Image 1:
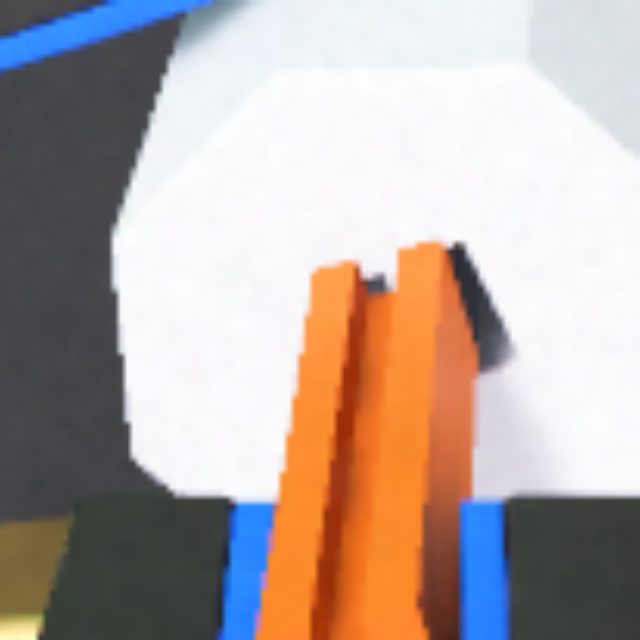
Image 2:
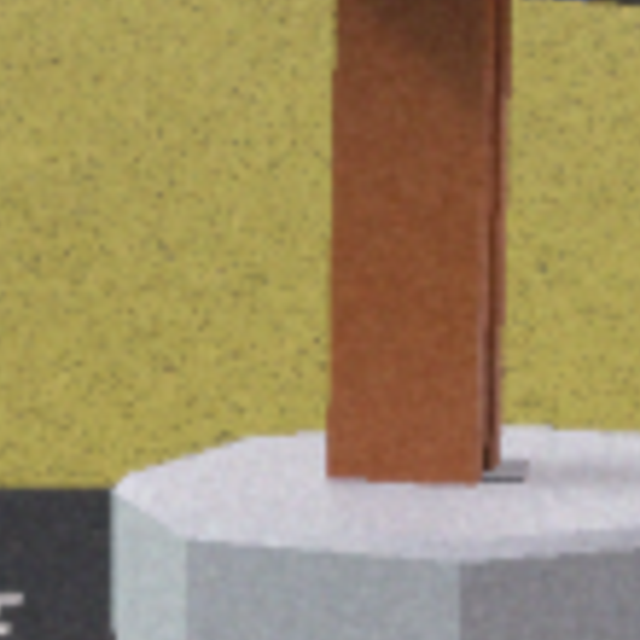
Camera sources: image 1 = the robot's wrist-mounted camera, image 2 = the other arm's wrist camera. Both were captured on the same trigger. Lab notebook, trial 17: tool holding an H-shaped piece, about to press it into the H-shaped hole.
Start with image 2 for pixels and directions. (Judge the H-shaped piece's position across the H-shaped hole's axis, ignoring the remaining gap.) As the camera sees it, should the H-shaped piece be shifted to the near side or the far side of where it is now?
the far side
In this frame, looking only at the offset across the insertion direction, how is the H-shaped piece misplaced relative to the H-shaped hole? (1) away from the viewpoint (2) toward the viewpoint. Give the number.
2
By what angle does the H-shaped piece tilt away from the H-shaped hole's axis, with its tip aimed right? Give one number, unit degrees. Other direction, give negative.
-1
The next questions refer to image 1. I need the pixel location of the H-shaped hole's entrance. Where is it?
[428, 326]
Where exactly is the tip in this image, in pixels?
[395, 311]
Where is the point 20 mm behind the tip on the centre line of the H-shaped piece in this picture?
[381, 456]
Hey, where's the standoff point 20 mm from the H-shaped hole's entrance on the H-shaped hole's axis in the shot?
[416, 465]
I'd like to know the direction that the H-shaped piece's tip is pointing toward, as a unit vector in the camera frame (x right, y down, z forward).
[0.04, -0.41, 0.91]
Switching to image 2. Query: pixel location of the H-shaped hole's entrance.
[449, 470]
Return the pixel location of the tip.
[415, 470]
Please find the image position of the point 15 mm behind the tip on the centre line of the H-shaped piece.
[420, 232]
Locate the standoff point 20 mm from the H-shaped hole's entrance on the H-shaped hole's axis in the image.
[448, 153]
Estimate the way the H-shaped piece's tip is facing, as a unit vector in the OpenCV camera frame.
[-0.03, 0.99, 0.13]
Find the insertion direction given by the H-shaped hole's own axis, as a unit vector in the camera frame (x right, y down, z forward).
[0.00, 0.99, 0.13]
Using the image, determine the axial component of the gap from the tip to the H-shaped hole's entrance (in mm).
0
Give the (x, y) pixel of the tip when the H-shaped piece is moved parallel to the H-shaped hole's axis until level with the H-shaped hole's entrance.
[415, 474]
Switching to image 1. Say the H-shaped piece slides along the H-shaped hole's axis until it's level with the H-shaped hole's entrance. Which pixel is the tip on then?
[396, 309]
